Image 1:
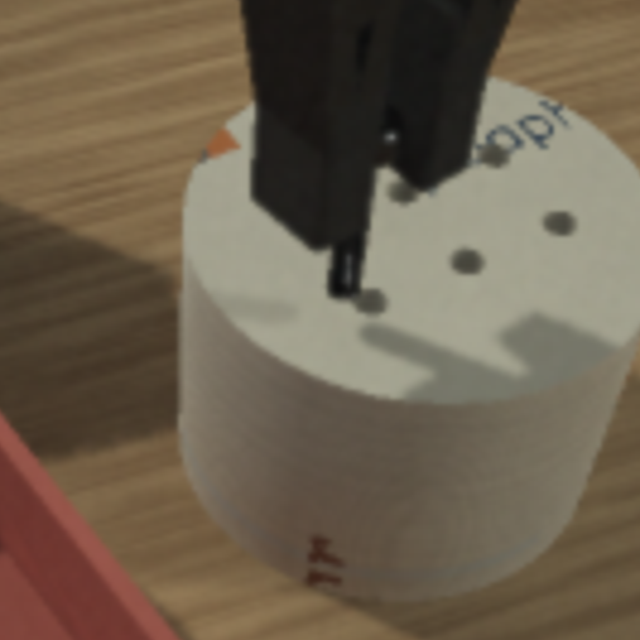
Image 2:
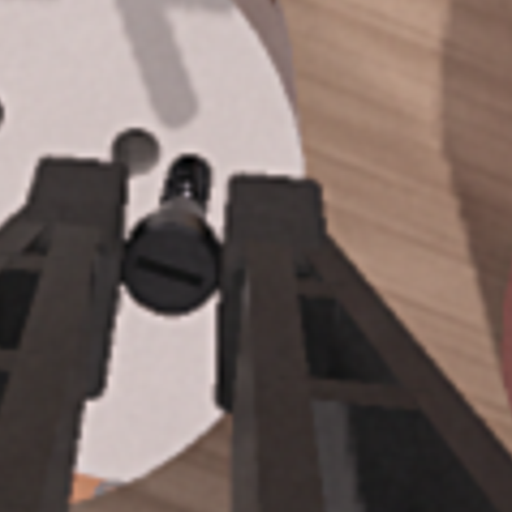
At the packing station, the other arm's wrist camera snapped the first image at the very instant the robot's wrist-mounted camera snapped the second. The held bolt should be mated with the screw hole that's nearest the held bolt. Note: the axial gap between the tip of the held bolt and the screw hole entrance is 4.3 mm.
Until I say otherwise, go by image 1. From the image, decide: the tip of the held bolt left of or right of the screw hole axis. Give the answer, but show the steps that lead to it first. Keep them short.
Tip at (342, 290), screw hole at (370, 301)
Gap along the axis ≈ 4.3 mm
Pushed straight in, it lands at (338, 318)
Its miss has a component of 28.8 px left
Scale that way ≈ 8.63 px/mm
Offset = 28.8 / 8.63 = 3.3 mm
Answer: Left
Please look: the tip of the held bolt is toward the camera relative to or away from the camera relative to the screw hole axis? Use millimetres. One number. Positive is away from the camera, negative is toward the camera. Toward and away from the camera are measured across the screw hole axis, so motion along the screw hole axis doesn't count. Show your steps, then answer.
Image 1: tip at (342, 290), screw hole at (370, 301)
Image 2: tip at (190, 174), screw hole at (135, 152)
Let g be the gap along the axis, d the offset away from image 1's camera, and s the offset to the right in image 1
s ≈ -3.3 mm
In image 1 it looks 0.7 mm out along the axis: 0.72 g + 0.69 d + 0.01 s = 0.7
In image 2 it looks 4.8 mm across the axis (right is positive): -0.7 d - 0.71 s = 4.8
Solving: g = 4.4 mm, d = -3.5 mm
Answer: -3.5
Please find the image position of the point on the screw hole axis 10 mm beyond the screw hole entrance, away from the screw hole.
(381, 234)
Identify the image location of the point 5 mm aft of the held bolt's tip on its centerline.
(347, 255)
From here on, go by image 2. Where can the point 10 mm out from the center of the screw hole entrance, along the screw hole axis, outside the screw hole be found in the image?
(130, 186)
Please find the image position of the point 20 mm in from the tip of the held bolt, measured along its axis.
(171, 261)
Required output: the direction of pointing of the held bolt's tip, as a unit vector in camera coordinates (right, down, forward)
[0.14, -0.26, 0.96]
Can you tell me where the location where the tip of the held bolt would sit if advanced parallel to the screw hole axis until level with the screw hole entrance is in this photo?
(191, 159)
